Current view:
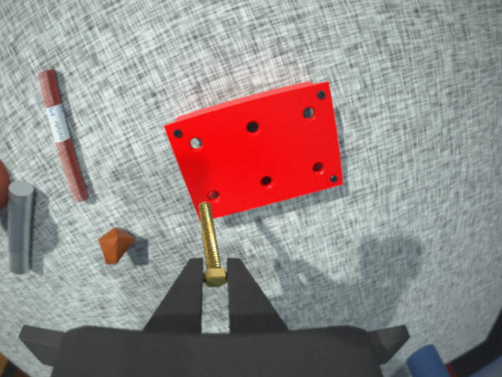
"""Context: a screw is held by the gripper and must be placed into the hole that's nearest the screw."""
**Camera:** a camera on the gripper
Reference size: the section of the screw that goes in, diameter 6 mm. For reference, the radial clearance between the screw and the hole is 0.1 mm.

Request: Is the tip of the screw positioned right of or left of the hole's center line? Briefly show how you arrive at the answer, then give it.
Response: Tip at x=204, y=205, hole at x=214, y=196
Gap along the axis ≈ 21.2 mm
Pushed straight in, it lands at x=205, y=185
Its miss has a component of 8.6 px left
Scale that way ≈ 1.86 px/mm
Offset = 8.6 / 1.86 = 4.6 mm
Answer: left
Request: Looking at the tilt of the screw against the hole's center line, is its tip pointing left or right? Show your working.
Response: Tip at x=204, y=205
30 mm back along its center line: x=212, y=261
If it were straight, that would be at x=202, y=244
The difference has a component of 10.3 px right
At about 2.52 px/mm, that's 10.3 / 2.52 = 4.1 mm
Its tail end leans asin(4.1 / 30) = 8° that way, so its tip points left
Answer: left
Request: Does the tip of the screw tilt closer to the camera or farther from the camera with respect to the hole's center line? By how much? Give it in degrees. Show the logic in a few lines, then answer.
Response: If it were straight, the screw would be seen about 30° from end-on
It's seen about 51° from end-on
Its tail end leans 51 - 30 = 21° farther from the camera, so its tip points closer to the camera
Answer: closer, 21°
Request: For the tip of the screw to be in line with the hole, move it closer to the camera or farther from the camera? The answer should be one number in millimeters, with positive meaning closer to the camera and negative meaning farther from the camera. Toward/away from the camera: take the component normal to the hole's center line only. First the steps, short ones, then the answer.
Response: Tip at x=204, y=205, hole at x=214, y=196
Gap along the axis ≈ 21.2 mm
Pushed straight in, it lands at x=205, y=185
Its miss has a component of 10.4 px closer to the camera
Scale that way ≈ 1.65 px/mm
Offset = 10.4 / 1.65 = 6.3 mm
Answer: -6.3
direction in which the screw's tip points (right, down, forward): [-0.13, -0.76, 0.64]
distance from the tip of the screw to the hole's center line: 7.8 mm
